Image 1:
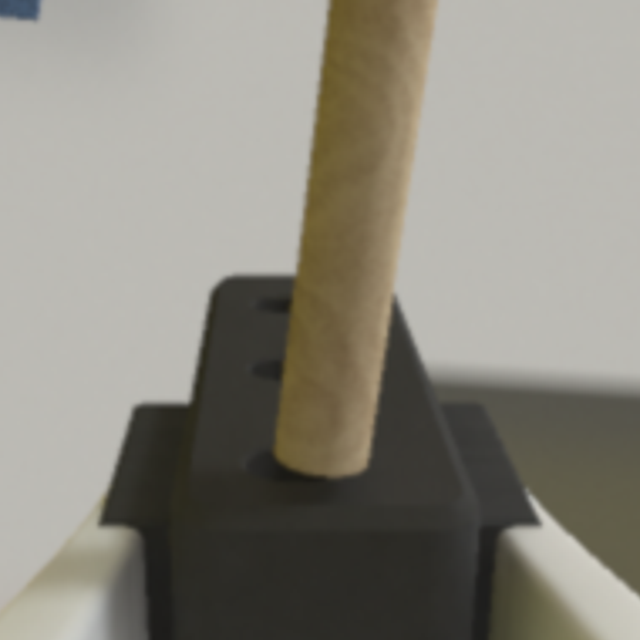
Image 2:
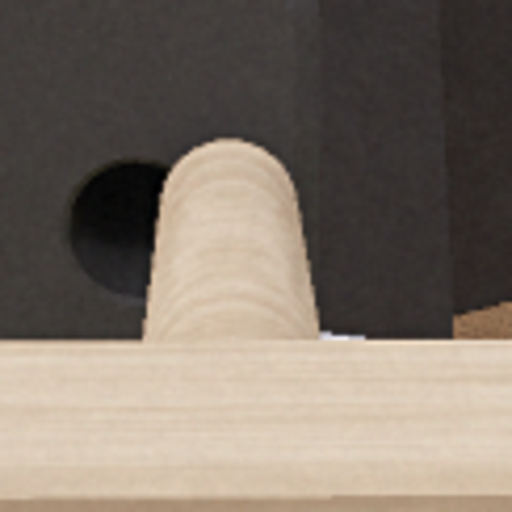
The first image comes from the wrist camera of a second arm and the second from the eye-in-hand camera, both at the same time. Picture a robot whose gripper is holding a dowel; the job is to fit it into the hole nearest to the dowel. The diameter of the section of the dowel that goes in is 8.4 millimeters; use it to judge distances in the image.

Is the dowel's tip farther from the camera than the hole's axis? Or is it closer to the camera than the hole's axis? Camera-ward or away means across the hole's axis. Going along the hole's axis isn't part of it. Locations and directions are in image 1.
closer
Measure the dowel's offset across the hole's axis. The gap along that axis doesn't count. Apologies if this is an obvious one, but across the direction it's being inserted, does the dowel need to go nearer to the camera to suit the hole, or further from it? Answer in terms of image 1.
further
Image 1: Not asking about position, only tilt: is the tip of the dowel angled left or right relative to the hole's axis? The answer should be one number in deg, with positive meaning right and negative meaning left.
-6
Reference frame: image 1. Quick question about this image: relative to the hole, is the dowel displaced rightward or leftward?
It's displaced rightward.
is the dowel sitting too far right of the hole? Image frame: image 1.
yes
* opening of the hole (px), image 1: (291, 461)
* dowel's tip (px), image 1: (320, 456)
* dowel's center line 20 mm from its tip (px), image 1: (350, 237)
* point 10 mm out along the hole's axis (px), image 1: (292, 362)
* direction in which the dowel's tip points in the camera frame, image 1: [-0.11, 0.92, 0.37]
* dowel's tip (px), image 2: (228, 210)
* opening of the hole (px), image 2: (137, 233)
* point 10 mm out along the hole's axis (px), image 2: (130, 290)
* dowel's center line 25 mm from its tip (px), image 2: (231, 320)
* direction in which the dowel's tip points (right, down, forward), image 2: [-0.02, -0.44, 0.90]
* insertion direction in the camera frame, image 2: [-0.01, -0.53, 0.85]
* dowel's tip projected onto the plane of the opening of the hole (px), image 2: (229, 194)
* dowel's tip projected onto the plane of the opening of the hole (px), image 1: (320, 486)
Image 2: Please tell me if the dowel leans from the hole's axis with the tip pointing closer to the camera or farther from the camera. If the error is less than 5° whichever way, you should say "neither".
farther
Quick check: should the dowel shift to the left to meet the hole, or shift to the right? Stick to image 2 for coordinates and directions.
It should shift to the left.
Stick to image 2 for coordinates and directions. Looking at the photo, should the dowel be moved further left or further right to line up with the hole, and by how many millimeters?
Further left, 5.6 mm
